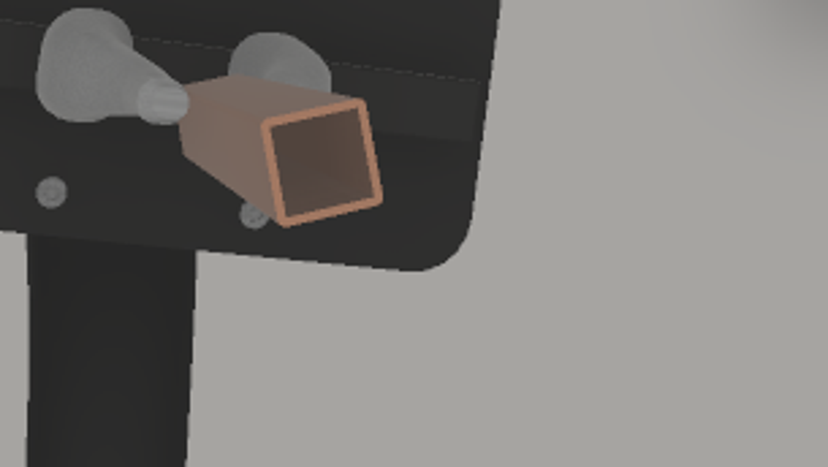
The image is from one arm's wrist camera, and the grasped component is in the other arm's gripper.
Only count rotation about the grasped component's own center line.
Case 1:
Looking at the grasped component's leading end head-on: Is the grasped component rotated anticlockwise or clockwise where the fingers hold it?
Anticlockwise
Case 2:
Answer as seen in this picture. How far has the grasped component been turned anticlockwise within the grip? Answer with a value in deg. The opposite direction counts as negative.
19
